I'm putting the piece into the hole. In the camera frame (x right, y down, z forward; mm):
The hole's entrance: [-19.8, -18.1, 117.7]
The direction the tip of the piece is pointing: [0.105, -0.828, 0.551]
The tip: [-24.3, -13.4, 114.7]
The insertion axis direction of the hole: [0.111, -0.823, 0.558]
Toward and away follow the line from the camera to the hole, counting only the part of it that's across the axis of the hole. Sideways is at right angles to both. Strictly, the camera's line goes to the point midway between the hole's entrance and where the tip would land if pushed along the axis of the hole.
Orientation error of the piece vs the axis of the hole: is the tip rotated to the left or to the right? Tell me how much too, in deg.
0°

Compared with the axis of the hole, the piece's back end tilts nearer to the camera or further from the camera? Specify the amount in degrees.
0°

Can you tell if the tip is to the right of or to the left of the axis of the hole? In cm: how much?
Left, 0.36 cm

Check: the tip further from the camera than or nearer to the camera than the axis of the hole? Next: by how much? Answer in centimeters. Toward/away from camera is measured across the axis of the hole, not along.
Further, 0.14 cm
